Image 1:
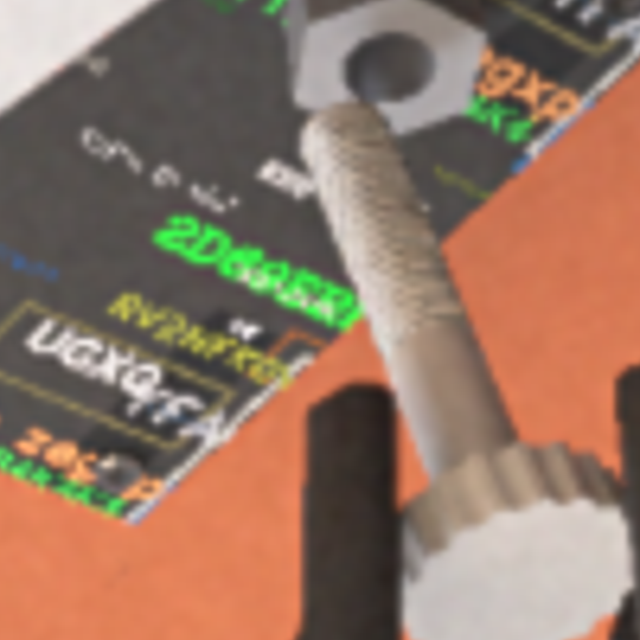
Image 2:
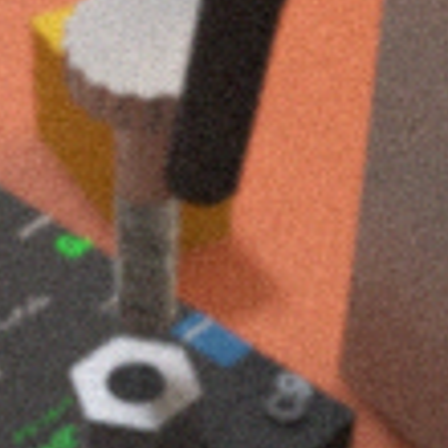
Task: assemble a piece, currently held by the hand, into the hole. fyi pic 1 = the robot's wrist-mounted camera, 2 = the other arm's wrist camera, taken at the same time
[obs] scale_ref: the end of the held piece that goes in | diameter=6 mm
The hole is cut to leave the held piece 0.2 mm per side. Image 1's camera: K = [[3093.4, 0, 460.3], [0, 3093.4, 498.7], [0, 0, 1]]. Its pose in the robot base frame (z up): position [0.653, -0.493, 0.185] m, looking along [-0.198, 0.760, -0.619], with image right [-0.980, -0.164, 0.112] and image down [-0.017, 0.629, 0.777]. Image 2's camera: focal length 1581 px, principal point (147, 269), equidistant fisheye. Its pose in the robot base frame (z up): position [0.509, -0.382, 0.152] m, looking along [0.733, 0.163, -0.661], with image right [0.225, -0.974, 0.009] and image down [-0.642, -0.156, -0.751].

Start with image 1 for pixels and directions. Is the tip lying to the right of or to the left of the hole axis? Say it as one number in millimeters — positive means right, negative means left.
-3
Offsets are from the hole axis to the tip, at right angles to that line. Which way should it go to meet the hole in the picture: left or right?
Right
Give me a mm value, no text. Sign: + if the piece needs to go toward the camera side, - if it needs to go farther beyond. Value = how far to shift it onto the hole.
-1
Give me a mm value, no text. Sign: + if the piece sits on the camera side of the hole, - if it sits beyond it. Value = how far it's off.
1
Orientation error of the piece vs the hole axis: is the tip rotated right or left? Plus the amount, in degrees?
10 degrees left
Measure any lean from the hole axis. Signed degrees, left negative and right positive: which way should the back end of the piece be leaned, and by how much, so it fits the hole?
-10°
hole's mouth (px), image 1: (389, 68)
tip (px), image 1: (343, 132)
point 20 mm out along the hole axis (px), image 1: (421, 294)
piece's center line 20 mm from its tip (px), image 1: (433, 355)
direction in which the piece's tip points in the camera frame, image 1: [-0.29, -0.74, 0.61]
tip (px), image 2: (145, 313)
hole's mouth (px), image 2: (135, 382)
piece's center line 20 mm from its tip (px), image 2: (147, 181)
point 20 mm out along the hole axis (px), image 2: (136, 230)
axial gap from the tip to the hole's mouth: 6 mm
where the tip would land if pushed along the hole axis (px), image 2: (144, 358)
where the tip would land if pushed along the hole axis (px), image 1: (335, 65)
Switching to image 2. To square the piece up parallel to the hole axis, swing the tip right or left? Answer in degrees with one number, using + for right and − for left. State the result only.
0
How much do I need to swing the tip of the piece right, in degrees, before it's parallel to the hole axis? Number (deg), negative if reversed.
0
